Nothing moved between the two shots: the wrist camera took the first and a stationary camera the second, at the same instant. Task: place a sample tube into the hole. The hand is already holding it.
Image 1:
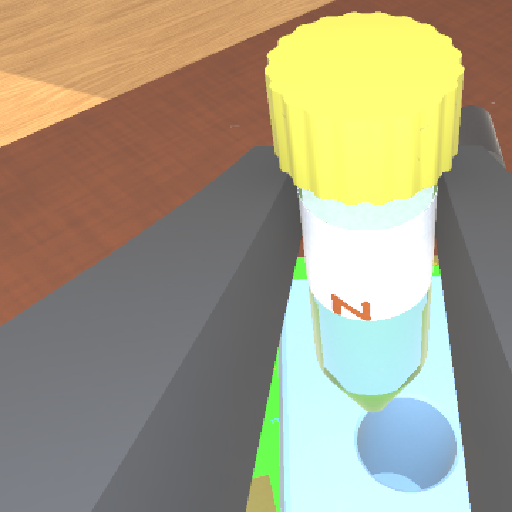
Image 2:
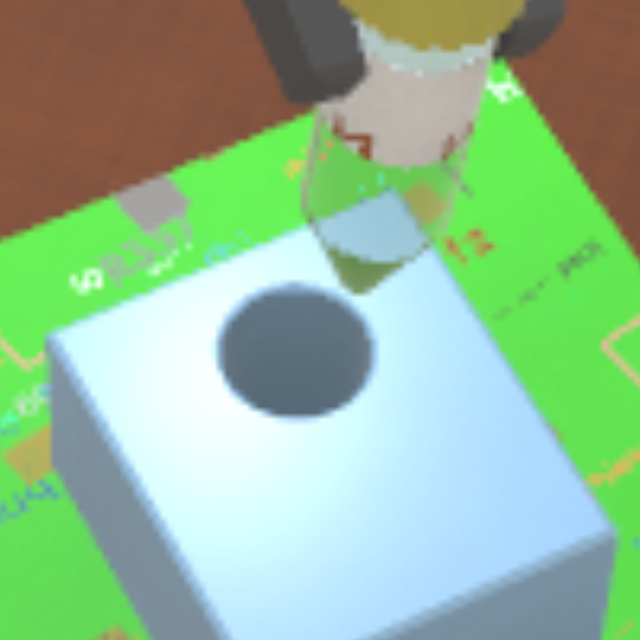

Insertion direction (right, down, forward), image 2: [0.00, 0.54, 0.84]
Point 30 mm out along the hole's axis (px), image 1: (429, 351)
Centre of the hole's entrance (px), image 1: (407, 439)
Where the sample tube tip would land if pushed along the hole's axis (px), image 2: (354, 333)
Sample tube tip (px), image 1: (373, 401)
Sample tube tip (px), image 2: (357, 279)
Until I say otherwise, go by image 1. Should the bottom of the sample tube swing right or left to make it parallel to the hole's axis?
Left
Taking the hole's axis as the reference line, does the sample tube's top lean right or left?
Left
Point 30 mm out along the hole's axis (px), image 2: (301, 223)
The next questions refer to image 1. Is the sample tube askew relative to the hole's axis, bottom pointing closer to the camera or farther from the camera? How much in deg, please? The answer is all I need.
1° farther
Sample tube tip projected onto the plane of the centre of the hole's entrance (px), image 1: (366, 437)
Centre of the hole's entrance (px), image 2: (296, 350)
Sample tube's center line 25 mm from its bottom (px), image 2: (384, 163)
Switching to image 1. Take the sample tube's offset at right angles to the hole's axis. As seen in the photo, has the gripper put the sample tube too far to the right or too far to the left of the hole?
It has put it too far to the left.
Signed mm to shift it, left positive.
-8.0 mm
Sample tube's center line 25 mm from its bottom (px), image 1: (371, 318)
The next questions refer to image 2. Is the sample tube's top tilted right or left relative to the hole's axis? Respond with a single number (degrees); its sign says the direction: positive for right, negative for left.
6
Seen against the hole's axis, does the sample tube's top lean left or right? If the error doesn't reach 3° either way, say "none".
Right
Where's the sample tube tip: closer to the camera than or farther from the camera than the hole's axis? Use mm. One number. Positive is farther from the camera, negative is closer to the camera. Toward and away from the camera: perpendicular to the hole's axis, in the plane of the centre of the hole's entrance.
3.2
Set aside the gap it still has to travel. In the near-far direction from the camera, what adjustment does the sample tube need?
Move it nearer the camera.
